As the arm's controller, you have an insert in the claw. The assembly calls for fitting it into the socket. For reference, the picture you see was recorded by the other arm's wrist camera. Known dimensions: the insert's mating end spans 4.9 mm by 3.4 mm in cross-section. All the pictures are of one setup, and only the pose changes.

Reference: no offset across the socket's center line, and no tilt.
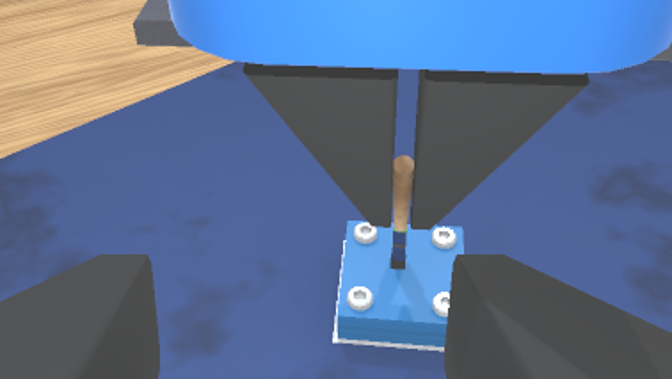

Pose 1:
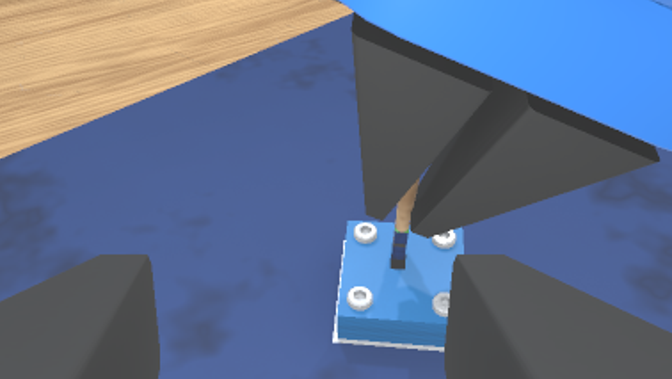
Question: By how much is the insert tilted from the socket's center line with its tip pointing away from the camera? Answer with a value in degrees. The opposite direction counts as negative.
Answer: +3
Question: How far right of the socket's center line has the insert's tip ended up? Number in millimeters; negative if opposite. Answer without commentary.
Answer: 0
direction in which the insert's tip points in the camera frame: [-0.01, 0.73, 0.68]

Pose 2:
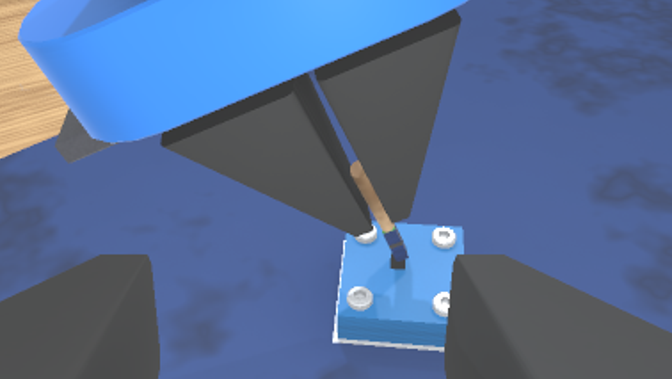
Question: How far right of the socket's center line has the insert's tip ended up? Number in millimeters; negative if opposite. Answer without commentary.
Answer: +1
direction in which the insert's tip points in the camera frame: [0.40, 0.74, 0.55]

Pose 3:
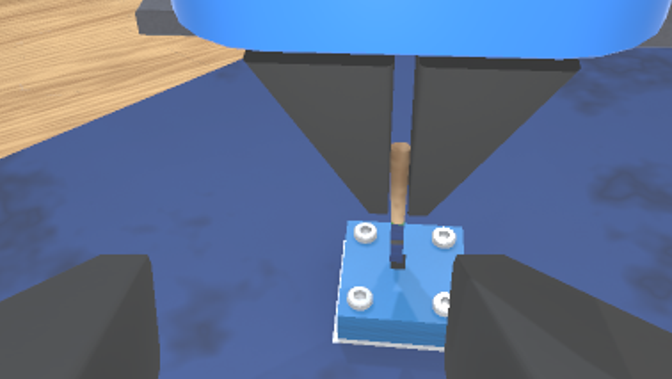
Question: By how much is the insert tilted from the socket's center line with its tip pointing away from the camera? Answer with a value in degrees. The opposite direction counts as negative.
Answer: -17
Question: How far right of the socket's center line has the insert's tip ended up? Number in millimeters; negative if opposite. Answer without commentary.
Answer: -1
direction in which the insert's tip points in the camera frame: [0.02, 0.92, 0.39]

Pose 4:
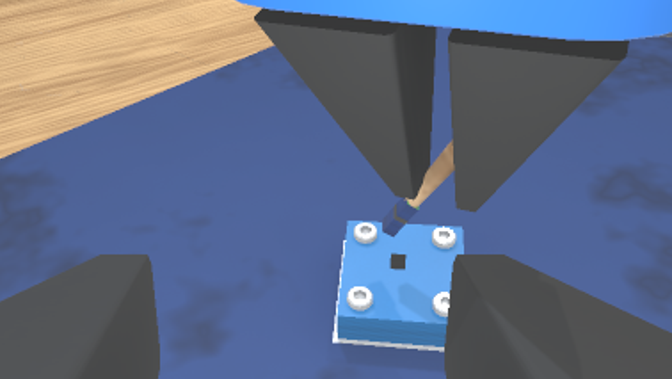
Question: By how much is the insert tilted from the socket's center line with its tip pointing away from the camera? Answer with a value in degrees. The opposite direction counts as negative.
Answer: -6
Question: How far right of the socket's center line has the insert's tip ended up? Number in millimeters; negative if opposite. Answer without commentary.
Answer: -3
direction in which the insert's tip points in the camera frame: [-0.49, 0.68, 0.55]
